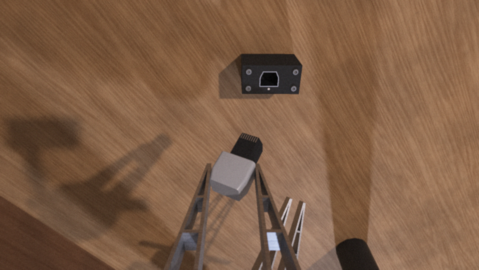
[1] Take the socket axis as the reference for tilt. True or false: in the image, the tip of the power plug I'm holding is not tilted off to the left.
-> True
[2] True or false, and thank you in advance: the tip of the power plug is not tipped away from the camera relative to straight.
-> True
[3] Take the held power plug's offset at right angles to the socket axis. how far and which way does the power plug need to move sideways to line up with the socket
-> 21 mm right
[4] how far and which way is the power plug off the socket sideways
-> 21 mm left
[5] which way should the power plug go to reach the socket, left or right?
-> right
